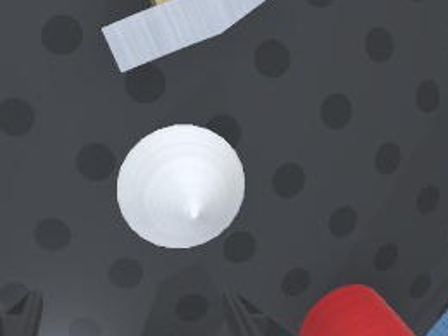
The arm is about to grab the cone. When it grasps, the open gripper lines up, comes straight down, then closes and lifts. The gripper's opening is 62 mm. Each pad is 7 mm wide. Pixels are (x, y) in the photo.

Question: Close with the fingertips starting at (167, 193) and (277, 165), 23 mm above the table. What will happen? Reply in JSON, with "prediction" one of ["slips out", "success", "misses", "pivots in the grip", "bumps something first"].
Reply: {"prediction": "bumps something first"}
